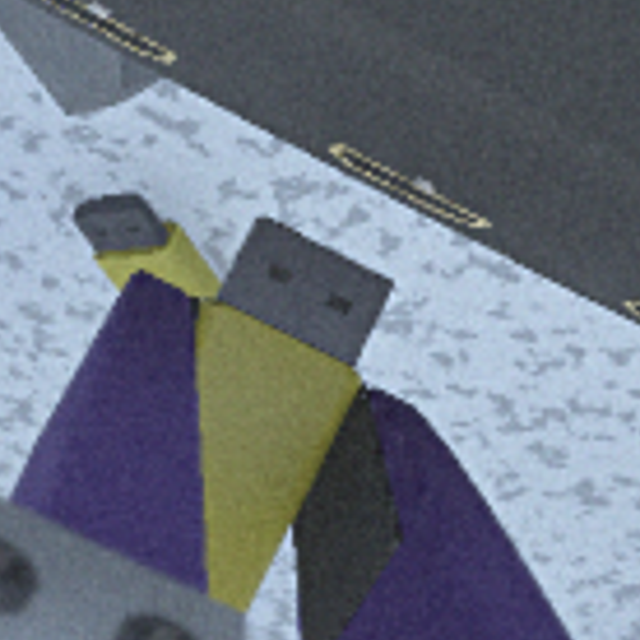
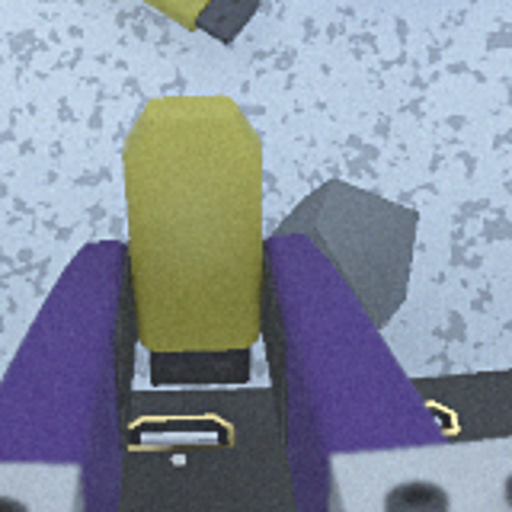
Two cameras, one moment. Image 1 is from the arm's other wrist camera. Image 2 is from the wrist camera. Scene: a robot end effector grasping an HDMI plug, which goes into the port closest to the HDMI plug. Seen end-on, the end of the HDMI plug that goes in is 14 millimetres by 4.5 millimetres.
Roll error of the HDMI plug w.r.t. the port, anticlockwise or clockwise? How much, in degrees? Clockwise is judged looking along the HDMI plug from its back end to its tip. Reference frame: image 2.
0.7 degrees anticlockwise
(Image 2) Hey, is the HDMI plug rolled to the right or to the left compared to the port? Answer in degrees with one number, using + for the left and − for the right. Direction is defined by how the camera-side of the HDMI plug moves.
-0.7
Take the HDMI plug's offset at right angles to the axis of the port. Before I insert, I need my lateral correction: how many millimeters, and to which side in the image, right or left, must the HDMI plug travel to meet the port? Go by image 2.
3.6 mm, left
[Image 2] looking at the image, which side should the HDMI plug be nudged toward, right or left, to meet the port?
left
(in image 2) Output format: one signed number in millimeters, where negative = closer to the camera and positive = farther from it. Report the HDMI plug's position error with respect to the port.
4.3
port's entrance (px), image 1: (406, 187)
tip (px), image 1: (324, 248)
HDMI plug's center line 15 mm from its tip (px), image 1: (252, 393)
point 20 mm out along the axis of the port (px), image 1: (311, 384)
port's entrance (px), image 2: (178, 432)
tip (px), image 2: (201, 374)
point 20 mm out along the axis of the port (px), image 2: (172, 339)
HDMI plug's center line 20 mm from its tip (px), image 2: (196, 273)
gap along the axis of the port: 7.9 mm
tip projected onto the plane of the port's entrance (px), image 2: (202, 409)
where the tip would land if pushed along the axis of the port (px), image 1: (360, 173)
